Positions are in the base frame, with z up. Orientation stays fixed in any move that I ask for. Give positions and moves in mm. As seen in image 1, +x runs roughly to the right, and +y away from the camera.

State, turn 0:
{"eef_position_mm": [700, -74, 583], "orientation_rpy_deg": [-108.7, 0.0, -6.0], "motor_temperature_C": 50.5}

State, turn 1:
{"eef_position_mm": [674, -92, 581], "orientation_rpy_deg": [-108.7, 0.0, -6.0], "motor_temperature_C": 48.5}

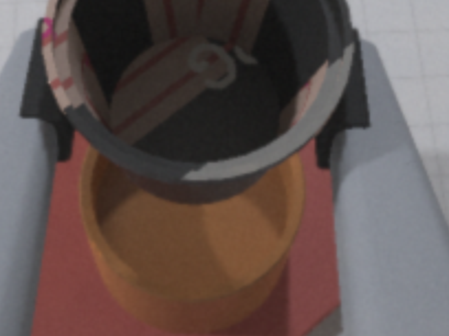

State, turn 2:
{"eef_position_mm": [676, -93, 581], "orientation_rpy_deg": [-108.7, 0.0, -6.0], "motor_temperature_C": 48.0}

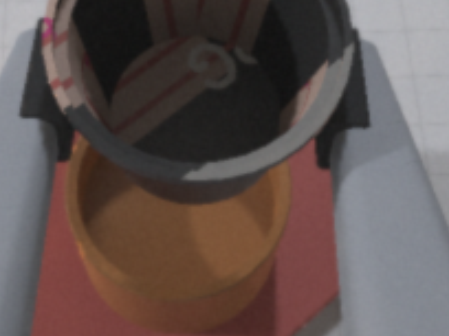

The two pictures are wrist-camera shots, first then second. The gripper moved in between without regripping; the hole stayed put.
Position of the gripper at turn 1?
[674, -92, 581]
